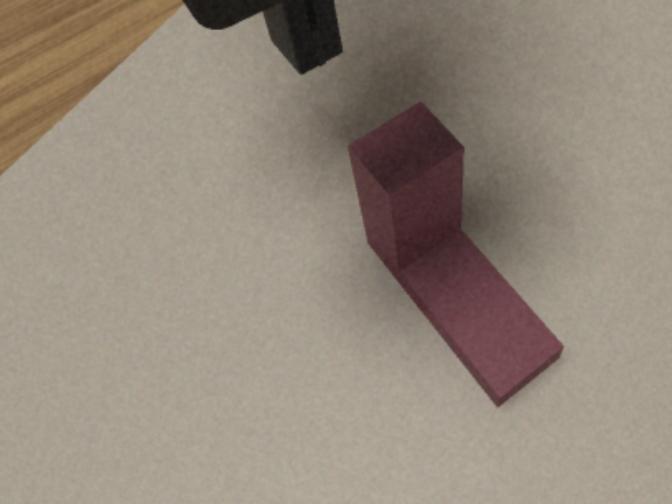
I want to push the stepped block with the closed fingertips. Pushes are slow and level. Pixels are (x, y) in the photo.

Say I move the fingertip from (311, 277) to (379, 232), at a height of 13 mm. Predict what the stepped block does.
It slides, and turns clockwise by about 15° (seen from above).
